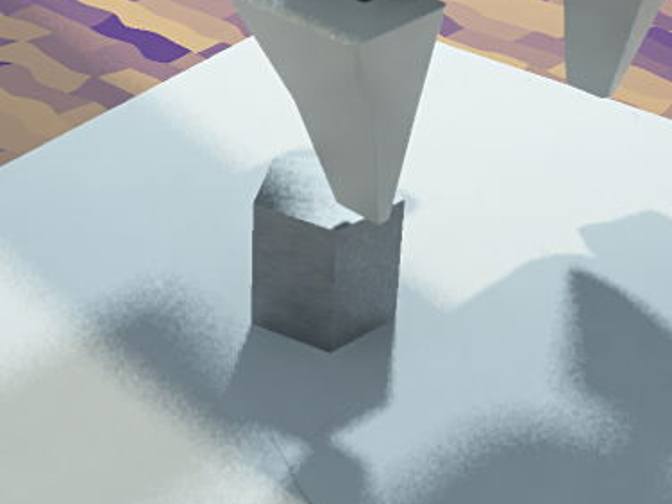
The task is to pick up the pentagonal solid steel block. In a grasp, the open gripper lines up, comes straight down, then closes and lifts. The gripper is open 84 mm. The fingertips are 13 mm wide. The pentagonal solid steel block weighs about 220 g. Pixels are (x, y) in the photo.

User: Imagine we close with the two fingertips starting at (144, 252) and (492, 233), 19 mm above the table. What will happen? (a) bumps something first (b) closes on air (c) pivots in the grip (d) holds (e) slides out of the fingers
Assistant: d
